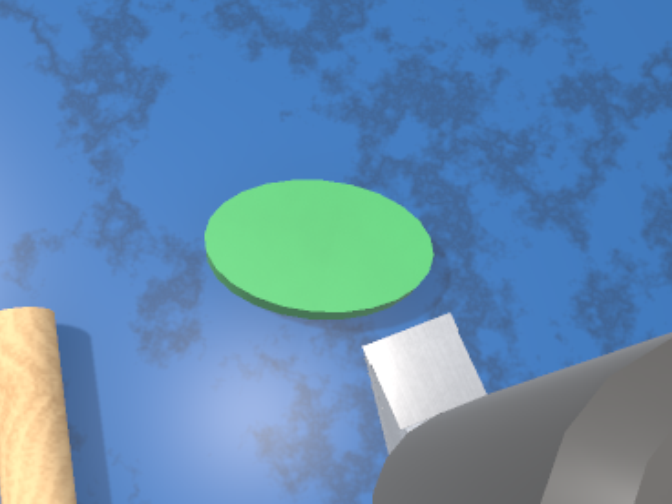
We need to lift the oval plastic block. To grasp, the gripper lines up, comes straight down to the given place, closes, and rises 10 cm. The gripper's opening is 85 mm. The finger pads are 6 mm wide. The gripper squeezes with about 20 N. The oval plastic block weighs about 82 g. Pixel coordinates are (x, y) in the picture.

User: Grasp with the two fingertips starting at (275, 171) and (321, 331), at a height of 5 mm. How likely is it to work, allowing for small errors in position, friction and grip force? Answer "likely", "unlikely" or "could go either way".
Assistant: likely
